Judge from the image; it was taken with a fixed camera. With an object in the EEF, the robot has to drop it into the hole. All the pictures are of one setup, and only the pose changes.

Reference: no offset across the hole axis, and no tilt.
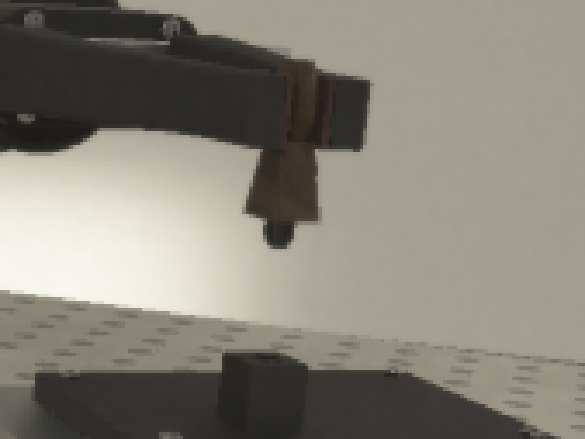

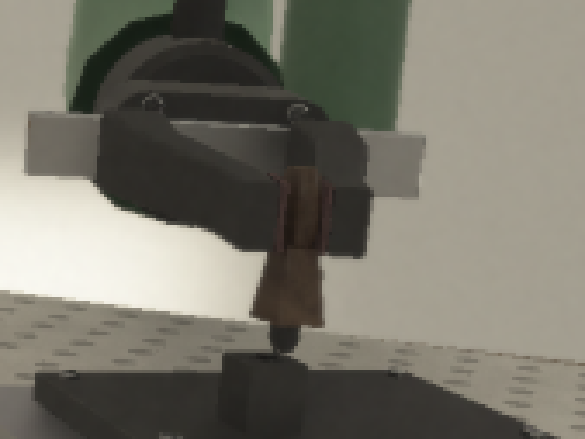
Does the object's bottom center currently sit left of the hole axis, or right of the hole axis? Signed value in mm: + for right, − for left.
3

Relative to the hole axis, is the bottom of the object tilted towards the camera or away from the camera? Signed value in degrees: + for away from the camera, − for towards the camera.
-2

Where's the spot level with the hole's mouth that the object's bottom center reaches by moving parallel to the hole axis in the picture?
[282, 357]

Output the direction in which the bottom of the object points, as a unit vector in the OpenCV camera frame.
[-0.06, 0.98, 0.18]

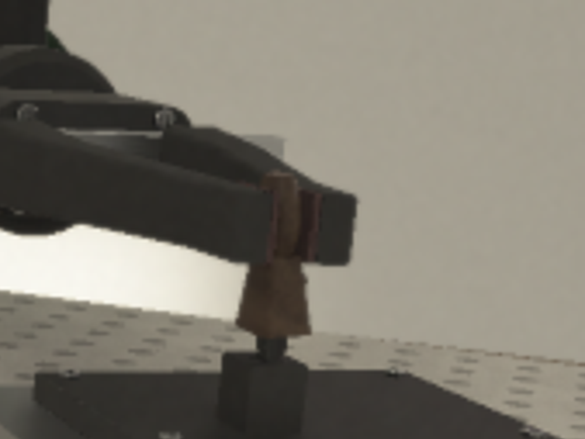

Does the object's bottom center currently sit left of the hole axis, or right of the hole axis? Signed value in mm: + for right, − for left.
1

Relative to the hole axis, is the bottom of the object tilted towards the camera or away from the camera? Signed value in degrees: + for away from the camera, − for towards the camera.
2

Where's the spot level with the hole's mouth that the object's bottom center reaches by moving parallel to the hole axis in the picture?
[271, 360]

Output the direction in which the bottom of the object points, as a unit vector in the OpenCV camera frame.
[0.01, 0.97, 0.24]

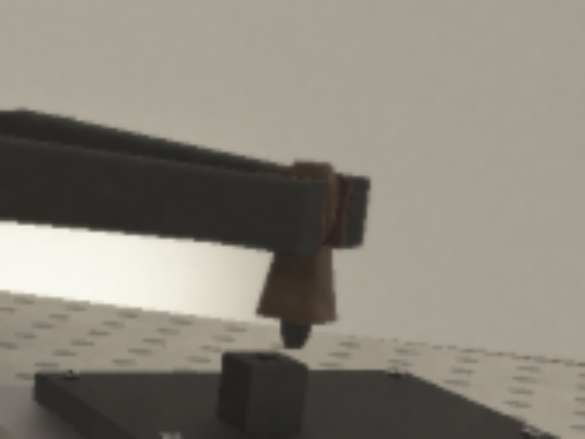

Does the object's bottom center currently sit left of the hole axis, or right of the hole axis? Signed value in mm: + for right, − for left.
5

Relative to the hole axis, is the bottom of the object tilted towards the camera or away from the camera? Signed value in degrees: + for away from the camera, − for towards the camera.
-1

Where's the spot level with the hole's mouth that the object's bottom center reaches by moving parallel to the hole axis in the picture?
[290, 361]

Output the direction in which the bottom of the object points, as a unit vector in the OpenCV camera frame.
[-0.06, 0.98, 0.20]

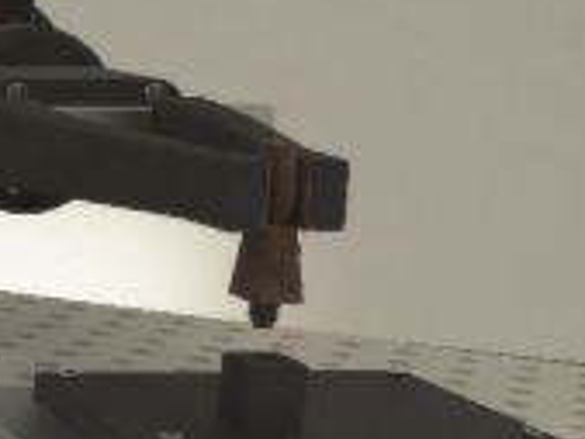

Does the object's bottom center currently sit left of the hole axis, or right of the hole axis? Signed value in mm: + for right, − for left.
-1

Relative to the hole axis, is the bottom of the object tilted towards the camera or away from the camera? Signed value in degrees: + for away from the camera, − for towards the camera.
1

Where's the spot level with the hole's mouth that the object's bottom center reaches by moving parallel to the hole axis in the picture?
[259, 358]

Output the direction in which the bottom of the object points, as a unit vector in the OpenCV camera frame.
[-0.02, 0.97, 0.23]

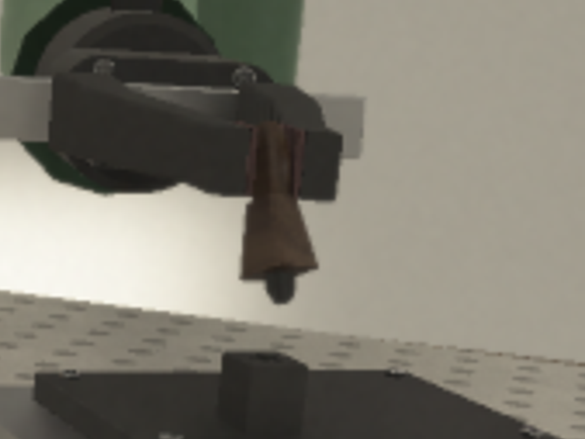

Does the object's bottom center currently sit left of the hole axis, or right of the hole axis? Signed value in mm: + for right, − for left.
2

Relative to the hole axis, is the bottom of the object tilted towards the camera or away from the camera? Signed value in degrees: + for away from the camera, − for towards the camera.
-21

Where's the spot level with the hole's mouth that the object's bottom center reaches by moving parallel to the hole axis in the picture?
[276, 355]

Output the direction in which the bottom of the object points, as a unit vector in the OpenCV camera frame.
[0.07, 0.98, -0.18]

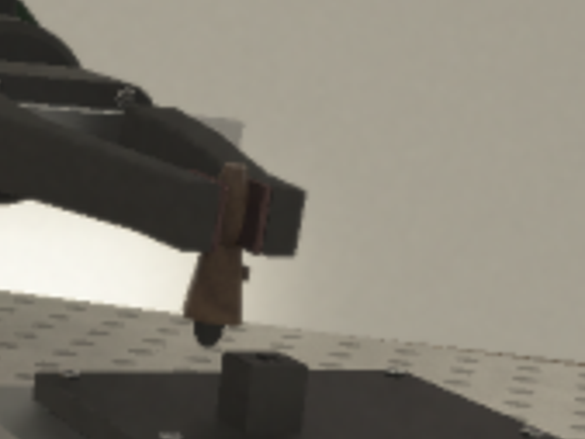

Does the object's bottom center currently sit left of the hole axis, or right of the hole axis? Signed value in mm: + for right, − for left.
-11

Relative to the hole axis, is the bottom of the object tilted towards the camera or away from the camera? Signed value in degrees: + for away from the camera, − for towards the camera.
1

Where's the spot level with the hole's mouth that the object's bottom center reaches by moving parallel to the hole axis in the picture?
[206, 348]

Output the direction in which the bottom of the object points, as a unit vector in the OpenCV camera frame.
[-0.11, 0.96, 0.25]
